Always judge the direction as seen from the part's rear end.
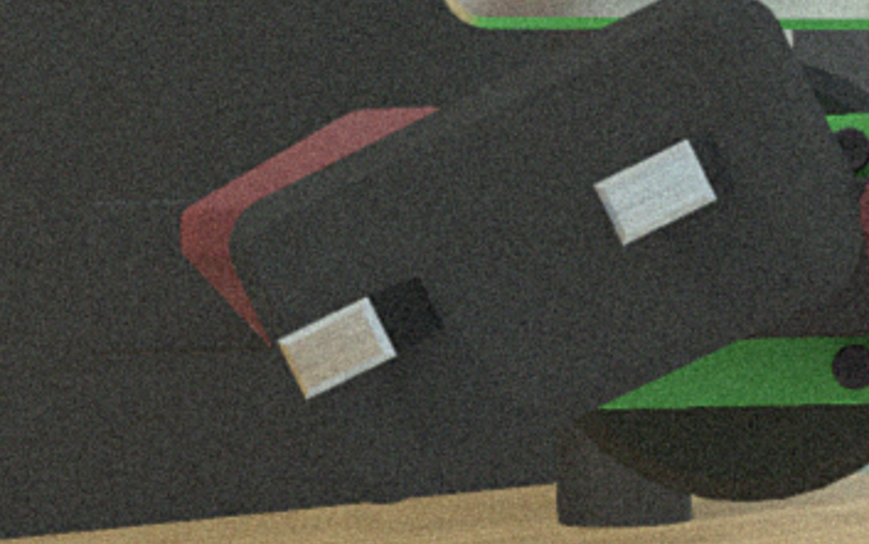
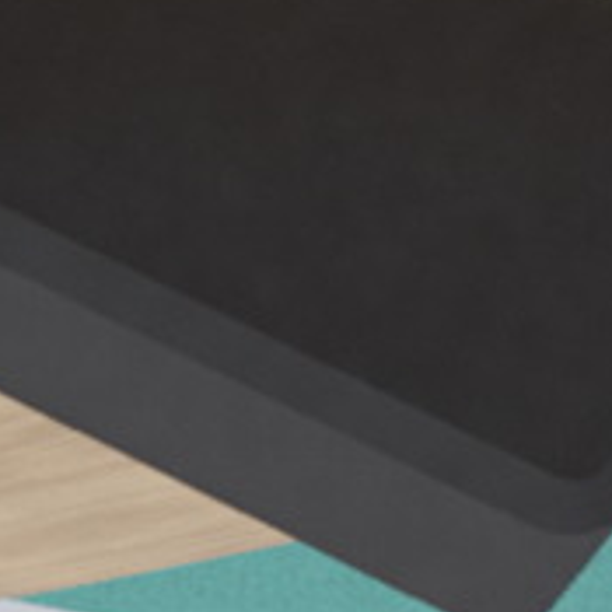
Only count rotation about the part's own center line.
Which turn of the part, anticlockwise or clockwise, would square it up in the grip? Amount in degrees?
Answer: Anticlockwise, 24 degrees
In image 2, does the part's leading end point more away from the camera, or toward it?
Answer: Away
